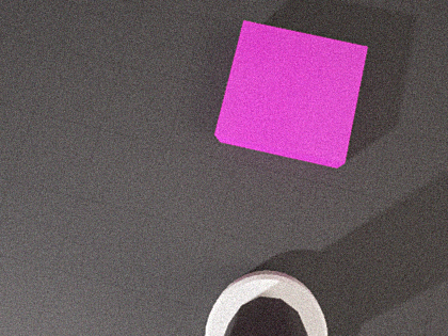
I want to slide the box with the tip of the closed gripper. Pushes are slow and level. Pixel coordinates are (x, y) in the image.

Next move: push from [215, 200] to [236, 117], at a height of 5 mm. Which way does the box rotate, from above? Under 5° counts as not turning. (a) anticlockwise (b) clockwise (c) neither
b
